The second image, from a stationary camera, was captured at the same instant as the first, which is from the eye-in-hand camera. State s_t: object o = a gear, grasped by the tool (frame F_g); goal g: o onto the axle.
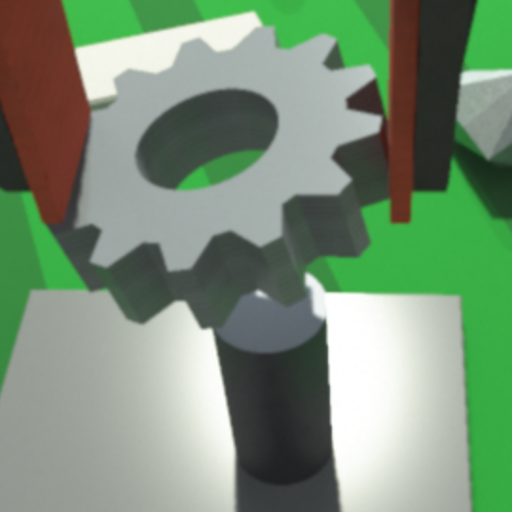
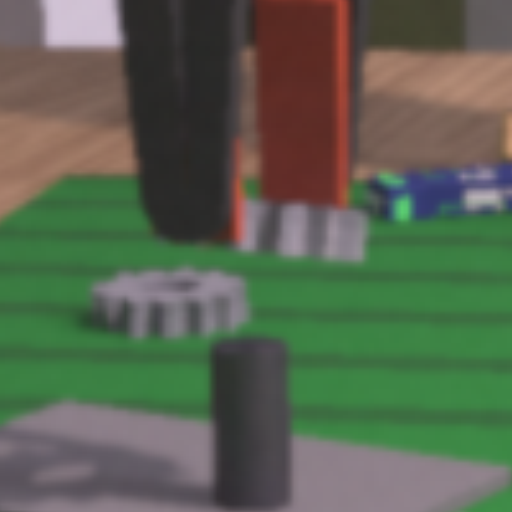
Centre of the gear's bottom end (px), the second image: (259, 252)
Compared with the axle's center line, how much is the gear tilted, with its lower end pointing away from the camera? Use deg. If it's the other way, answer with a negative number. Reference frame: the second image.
-11
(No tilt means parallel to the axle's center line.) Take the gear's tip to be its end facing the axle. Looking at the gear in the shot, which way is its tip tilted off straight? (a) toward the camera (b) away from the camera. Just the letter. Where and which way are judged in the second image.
a
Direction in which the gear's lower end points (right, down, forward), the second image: [-0.09, 0.98, 0.16]
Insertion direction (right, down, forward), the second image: [0.02, 0.94, 0.35]
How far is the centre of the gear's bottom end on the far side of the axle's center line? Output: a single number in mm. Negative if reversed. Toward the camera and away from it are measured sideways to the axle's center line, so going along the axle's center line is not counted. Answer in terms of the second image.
1.4
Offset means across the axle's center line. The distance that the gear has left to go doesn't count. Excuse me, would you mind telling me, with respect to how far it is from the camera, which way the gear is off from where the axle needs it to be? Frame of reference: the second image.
Too far from the camera
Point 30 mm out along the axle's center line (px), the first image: (238, 50)
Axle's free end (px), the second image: (249, 345)
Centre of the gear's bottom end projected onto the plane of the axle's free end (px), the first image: (247, 300)
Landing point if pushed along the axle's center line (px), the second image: (261, 342)
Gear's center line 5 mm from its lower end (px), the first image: (215, 157)
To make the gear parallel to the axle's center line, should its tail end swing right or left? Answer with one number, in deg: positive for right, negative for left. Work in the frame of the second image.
-6
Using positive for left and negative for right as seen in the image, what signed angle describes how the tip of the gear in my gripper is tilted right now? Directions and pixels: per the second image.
6°
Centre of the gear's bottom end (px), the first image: (233, 199)
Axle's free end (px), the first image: (268, 306)
